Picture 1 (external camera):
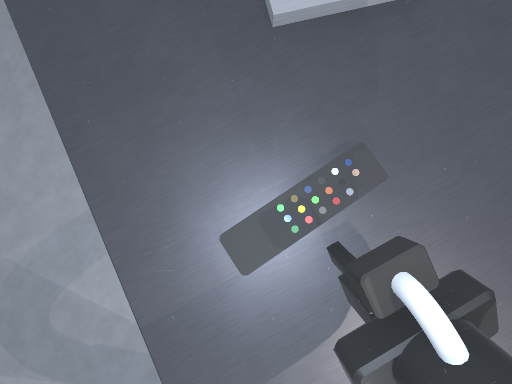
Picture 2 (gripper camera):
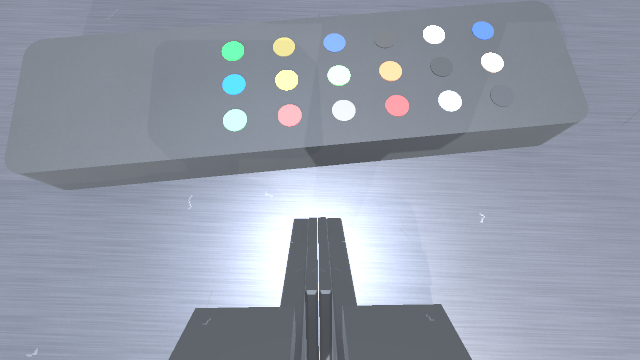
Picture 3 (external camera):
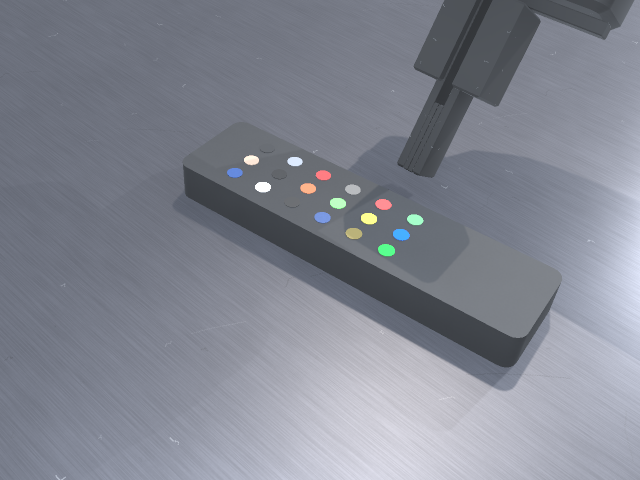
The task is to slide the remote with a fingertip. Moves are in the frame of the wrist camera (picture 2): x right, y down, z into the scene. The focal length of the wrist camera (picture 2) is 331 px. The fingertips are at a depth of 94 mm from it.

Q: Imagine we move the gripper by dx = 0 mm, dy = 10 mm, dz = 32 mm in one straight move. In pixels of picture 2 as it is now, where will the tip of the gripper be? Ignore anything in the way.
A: (318, 256)

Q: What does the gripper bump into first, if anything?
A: The table
